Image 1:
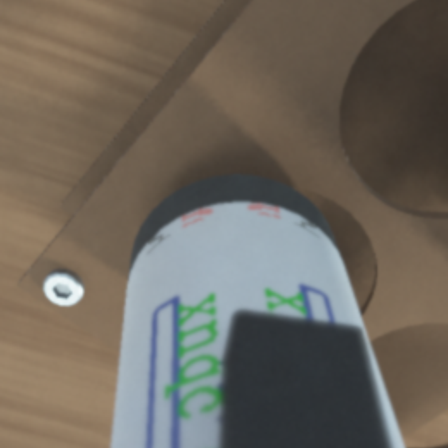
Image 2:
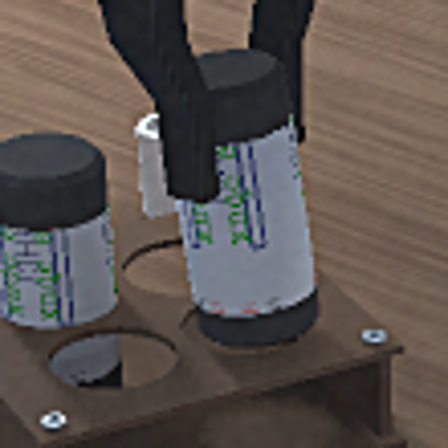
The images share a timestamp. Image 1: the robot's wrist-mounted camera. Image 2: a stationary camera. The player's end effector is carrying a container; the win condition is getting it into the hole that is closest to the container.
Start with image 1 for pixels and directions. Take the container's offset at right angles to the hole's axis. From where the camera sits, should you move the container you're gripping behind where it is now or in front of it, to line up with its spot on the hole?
Behind

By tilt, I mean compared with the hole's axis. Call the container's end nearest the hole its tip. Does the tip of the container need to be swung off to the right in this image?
Yes.

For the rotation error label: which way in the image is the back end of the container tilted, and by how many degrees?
Right, 7°

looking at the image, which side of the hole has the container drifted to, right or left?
left
